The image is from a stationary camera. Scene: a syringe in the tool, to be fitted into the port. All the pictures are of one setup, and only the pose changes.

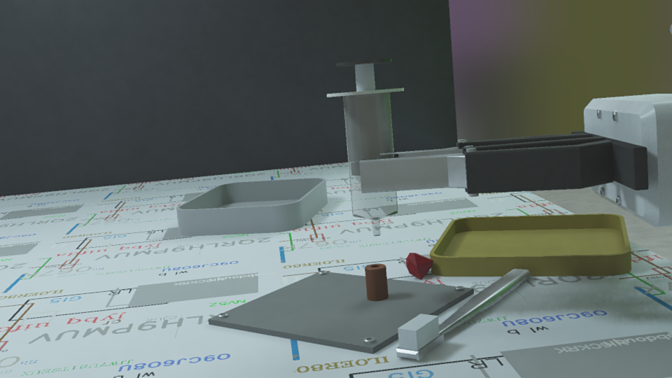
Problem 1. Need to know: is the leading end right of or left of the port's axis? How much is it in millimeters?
2 mm right

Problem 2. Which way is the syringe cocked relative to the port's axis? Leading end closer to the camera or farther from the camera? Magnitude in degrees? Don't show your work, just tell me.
3.0° closer
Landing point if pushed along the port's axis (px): (379, 270)
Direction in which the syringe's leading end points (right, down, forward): [0.08, 0.99, 0.11]

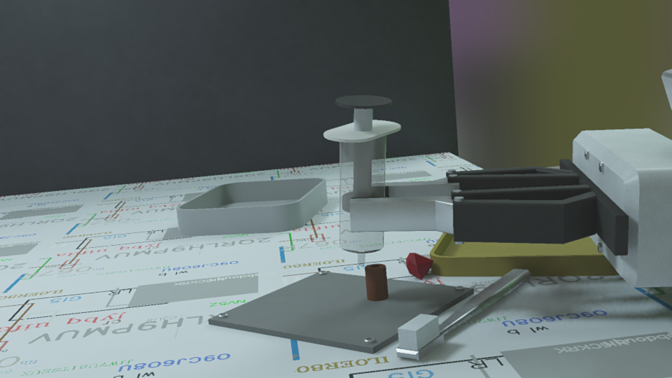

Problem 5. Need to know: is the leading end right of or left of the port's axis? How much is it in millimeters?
7 mm left

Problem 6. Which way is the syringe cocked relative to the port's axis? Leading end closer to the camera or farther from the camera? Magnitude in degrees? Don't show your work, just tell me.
7.7° farther
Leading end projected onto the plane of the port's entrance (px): (361, 265)
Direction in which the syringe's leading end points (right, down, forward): [0.00, 0.96, 0.29]

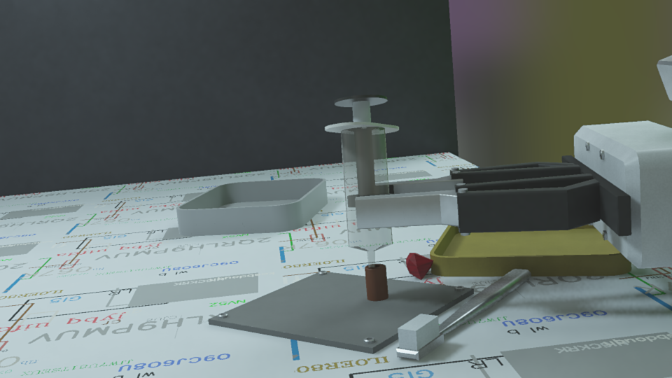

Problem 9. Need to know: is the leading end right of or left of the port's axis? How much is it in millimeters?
2 mm left

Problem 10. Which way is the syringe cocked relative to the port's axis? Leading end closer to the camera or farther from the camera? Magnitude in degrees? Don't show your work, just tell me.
13.2° closer
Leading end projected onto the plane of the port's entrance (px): (372, 268)
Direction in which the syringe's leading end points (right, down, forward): [0.06, 1.00, -0.07]

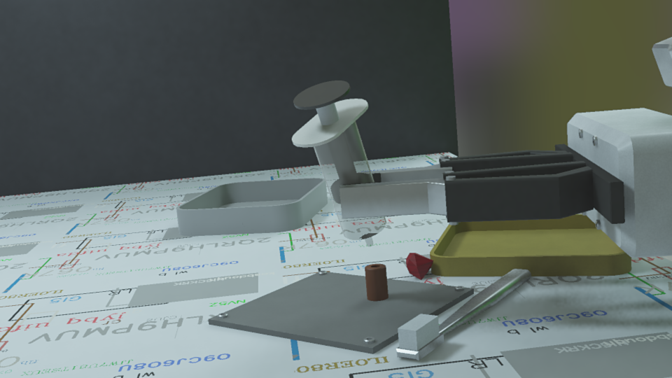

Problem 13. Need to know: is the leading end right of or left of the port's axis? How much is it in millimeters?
2 mm left

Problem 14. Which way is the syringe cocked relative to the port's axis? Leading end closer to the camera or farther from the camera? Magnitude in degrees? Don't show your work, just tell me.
18.2° farther
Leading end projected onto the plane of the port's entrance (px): (372, 265)
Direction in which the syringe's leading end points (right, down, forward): [0.28, 0.85, 0.45]

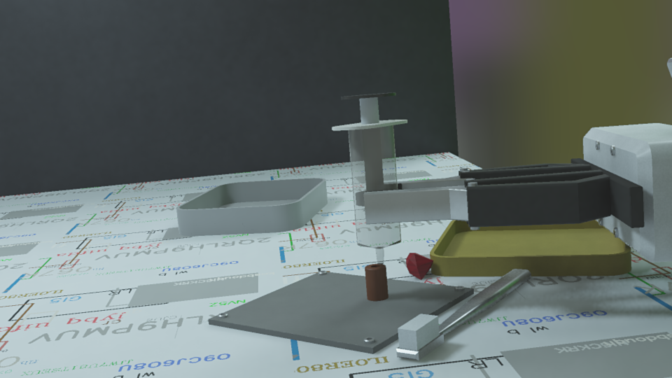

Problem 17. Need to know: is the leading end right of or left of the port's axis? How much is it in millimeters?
3 mm right

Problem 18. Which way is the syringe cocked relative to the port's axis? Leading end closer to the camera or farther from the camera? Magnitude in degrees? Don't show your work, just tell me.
2.5° closer
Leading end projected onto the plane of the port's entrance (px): (380, 265)
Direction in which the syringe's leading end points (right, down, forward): [0.08, 0.99, 0.12]

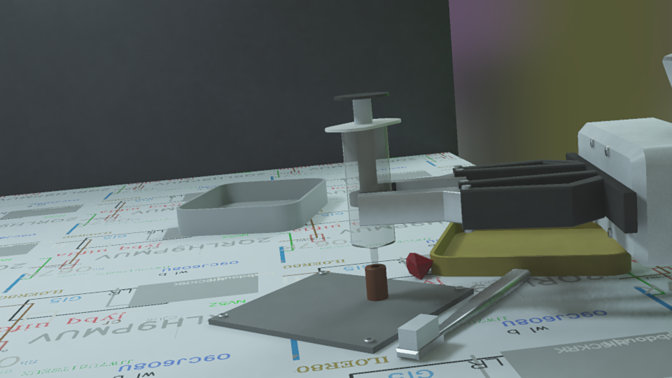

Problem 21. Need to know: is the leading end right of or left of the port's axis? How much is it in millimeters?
0 mm

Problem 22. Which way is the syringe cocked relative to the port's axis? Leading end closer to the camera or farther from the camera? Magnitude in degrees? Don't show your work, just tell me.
0.0°
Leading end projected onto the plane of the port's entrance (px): (375, 266)
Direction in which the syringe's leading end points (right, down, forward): [0.09, 0.98, 0.16]

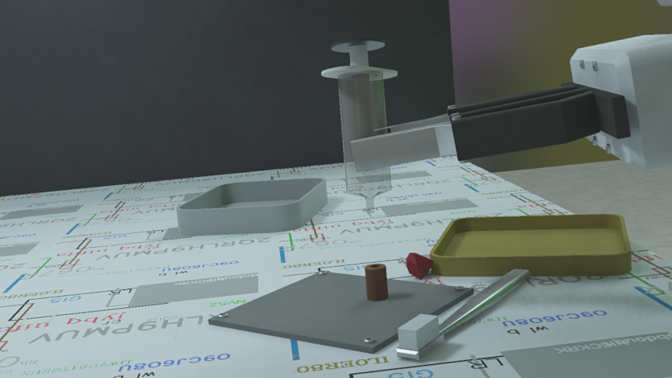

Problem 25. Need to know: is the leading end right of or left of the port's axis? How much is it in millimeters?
0 mm

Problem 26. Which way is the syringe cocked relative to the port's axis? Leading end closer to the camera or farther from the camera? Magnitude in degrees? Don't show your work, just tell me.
11.1° closer
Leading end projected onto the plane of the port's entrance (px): (375, 267)
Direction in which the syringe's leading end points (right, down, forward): [0.07, 1.00, -0.03]

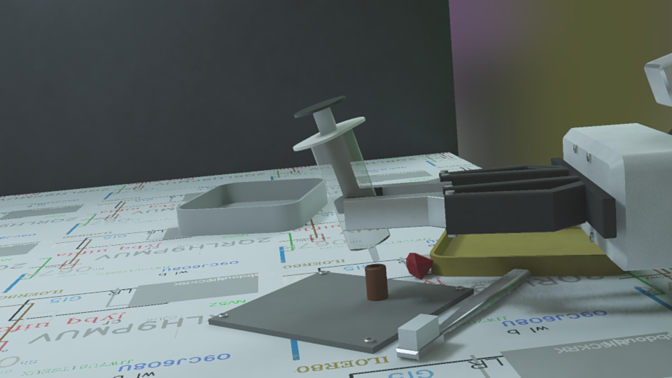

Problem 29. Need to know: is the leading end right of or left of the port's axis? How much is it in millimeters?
1 mm right

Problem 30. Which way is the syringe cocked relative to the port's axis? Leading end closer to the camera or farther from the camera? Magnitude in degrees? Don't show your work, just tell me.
2.5° farther
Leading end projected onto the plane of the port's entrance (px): (376, 262)
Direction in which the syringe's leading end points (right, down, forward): [0.34, 0.92, 0.19]
